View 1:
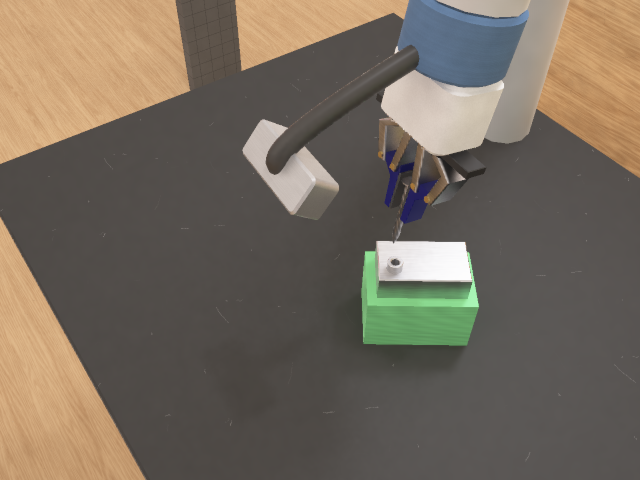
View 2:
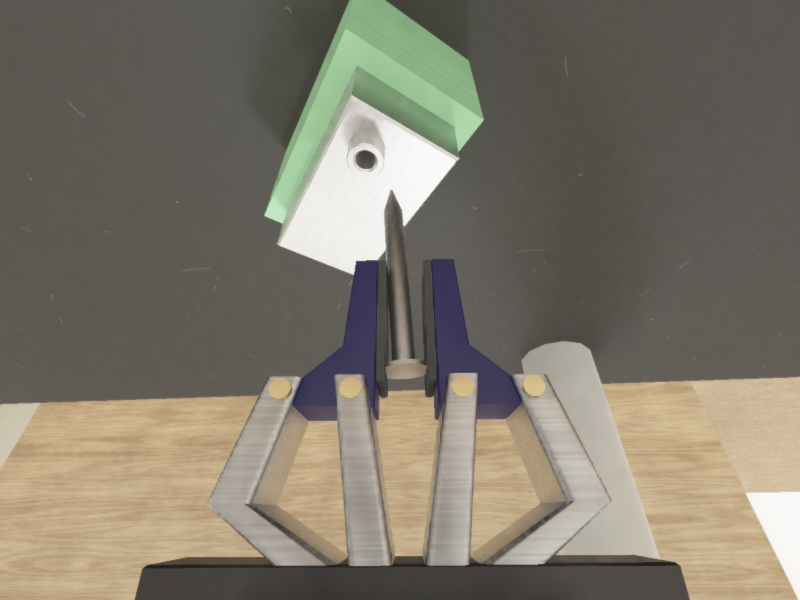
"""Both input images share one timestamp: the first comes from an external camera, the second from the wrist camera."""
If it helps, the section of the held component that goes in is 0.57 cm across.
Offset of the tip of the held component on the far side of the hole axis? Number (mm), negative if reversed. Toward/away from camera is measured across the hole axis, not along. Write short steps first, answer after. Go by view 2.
View 2: leading end at (391, 190), hole at (365, 161)
View 1: leading end at (393, 243), hole at (395, 261)
Let g be the gap along the axis, d the offset away from view 2's camera, and s the offset to the right in view 2
s ≈ 8.6 mm
In view 2 it looks 7.2 mm out along the axis: 0.54 g + 0.84 d - 0.05 s = 7.2
In view 1 it looks -3.6 mm across the axis (right is positive): 0.81 d - 0.58 s = -3.6
Solving: g = 11.5 mm, d = 1.7 mm
Final answer: 1.7
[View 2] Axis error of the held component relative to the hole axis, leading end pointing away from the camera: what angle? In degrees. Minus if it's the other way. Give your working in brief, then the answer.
If it were straight, the held component would be seen about 36° from end-on
It's seen about 47° from end-on
Its tail end leans 47 - 36 = 11° further from the camera, so its leading end points nearer to the camera
Final answer: -11
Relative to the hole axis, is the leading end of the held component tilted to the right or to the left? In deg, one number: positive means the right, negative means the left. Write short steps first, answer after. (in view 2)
Leading end at (391, 190)
50 mm back along its center line: (402, 343)
If it were straight, that would be at (387, 324)
The difference has a component of 18.6 px to the right
At about 4.21 px/mm, that's 18.6 / 4.21 = 4.4 mm
Its tail end leans asin(4.4 / 50) = 5° that way, so its leading end points to the left
Final answer: -5
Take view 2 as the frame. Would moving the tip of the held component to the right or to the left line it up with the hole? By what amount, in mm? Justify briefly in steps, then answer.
Leading end at (391, 190), hole at (365, 161)
Gap along the axis ≈ 11.4 mm
Pushed straight in, it lands at (392, 168)
Its miss has a component of 27.0 px to the right
Scale that way ≈ 3.13 px/mm
Offset = 27.0 / 3.13 = 8.6 mm
Final answer: 8.6 mm left
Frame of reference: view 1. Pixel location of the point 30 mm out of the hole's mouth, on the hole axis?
(399, 235)
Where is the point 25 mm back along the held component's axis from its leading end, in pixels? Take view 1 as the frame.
(400, 217)
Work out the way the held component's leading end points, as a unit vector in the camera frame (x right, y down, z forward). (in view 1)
[-0.14, 0.76, 0.63]
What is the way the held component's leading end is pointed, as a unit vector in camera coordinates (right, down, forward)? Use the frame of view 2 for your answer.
[-0.07, -0.89, 0.46]
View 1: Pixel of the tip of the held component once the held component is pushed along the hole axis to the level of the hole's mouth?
(392, 253)
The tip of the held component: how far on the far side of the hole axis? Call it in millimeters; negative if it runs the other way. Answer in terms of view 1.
8.1
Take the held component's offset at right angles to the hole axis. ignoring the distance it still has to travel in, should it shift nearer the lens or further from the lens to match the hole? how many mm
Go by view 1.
nearer the lens, 8.1 mm
